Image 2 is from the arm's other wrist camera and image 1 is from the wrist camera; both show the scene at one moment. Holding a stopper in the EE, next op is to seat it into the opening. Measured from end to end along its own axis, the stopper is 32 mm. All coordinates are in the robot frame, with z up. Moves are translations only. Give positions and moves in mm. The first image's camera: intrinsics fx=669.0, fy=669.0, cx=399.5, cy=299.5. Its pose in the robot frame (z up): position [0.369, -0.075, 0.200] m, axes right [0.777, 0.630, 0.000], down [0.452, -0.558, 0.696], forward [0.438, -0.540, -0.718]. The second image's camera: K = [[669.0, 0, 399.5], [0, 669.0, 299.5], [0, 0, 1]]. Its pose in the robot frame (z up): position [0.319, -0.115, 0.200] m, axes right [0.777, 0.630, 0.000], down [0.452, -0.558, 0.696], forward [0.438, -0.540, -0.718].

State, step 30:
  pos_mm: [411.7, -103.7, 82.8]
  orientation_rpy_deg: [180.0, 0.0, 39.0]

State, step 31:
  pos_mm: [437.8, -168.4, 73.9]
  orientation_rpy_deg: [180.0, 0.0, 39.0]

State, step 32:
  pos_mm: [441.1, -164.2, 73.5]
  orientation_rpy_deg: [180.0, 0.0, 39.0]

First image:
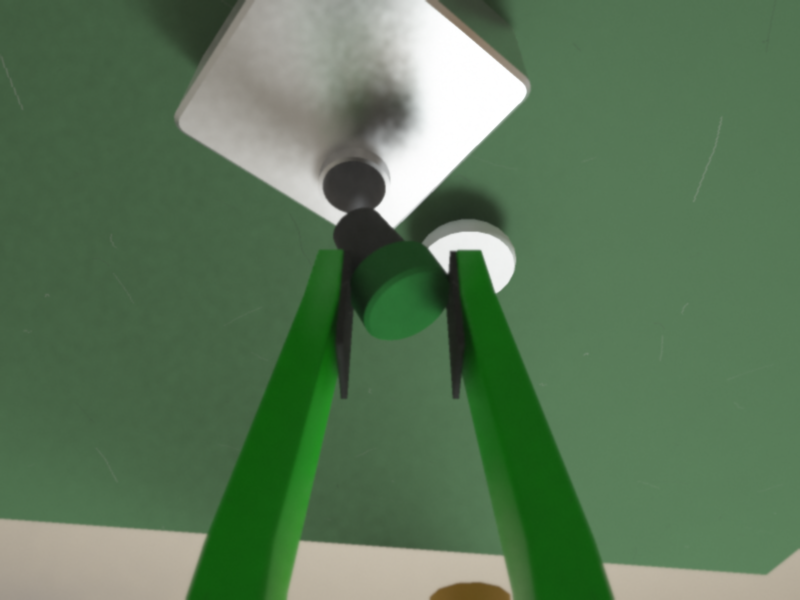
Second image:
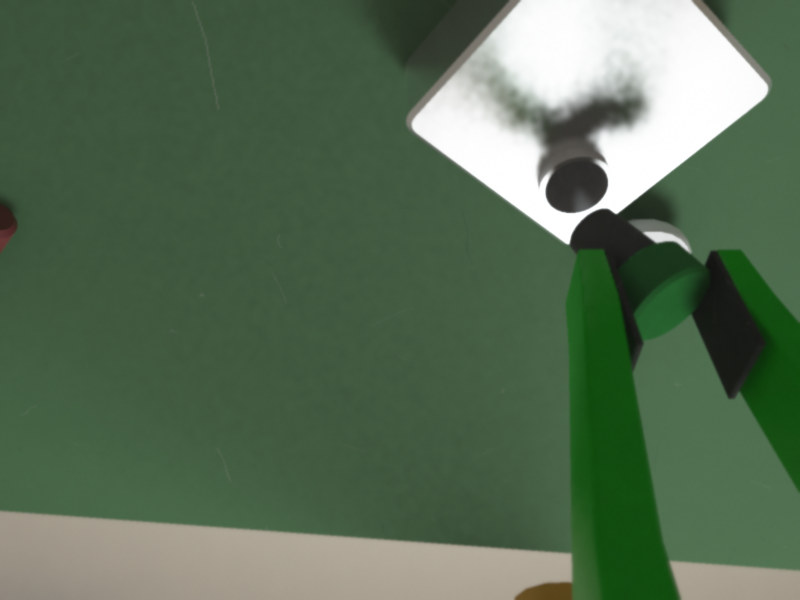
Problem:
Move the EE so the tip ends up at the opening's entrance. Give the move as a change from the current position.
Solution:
[-2.9, 1.0, -15.7]
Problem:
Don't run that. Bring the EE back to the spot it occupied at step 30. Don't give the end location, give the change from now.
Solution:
[-29.4, 60.5, 9.3]
